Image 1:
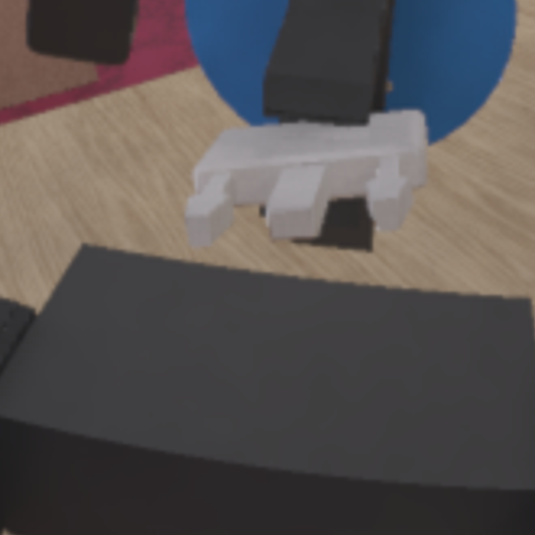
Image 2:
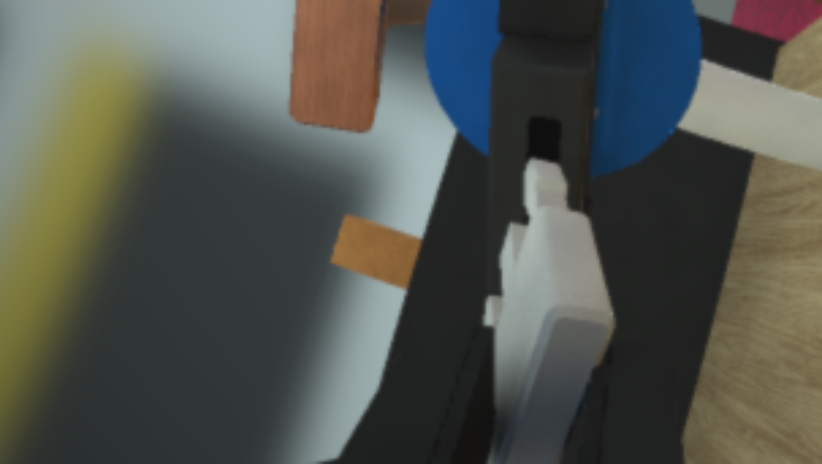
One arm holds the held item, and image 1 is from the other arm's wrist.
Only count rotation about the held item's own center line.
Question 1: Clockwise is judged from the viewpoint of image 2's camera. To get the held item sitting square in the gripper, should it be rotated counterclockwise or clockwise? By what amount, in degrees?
counterclockwise, 13°
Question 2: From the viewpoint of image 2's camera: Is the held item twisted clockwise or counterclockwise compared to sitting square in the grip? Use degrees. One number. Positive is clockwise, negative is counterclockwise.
13
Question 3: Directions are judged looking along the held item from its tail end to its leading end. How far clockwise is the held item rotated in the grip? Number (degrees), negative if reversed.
13
